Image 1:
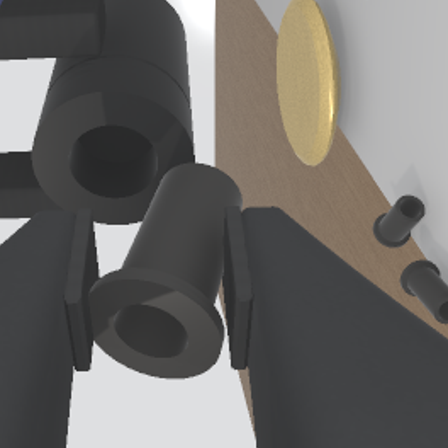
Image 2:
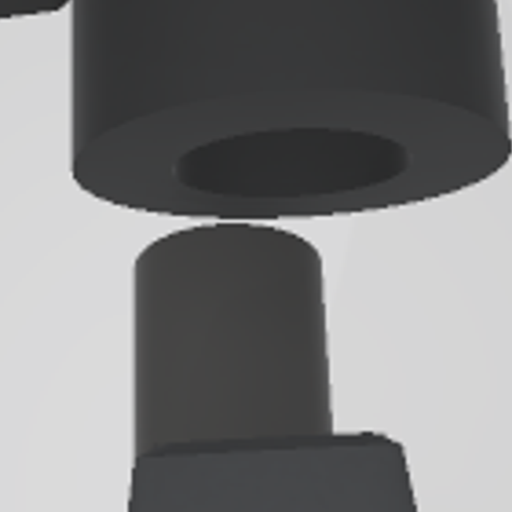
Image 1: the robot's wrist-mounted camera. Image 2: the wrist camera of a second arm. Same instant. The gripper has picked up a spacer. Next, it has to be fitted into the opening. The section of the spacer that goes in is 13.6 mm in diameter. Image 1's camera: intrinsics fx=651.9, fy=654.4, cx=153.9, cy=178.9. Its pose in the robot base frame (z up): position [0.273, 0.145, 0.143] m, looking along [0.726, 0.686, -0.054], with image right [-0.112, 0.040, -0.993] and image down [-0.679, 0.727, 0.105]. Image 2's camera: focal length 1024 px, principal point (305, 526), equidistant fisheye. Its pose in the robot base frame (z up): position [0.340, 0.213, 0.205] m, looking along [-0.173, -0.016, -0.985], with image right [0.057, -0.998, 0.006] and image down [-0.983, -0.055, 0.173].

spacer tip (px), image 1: (200, 197)
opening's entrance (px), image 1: (113, 163)
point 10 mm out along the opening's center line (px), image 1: (109, 202)
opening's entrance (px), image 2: (292, 166)
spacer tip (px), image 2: (227, 269)
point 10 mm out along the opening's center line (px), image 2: (301, 330)
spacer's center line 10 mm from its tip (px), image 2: (232, 398)
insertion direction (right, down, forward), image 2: [-0.05, -1.00, -0.06]
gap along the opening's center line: 3.4 mm
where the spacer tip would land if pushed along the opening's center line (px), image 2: (225, 223)
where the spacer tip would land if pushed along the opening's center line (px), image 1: (199, 184)
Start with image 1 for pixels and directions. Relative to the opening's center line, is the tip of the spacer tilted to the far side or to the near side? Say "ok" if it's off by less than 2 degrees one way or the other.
ok
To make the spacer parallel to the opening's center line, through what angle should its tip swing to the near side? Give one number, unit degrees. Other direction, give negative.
-1
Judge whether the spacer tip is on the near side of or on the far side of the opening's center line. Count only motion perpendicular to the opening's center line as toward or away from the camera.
far side
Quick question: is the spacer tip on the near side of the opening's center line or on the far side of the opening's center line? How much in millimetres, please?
4.3 mm to the far side
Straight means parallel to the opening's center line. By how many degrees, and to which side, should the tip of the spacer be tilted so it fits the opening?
16° to the left
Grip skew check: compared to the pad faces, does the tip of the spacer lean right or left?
right
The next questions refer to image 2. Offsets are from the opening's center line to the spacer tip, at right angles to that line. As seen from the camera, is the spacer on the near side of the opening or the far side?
far
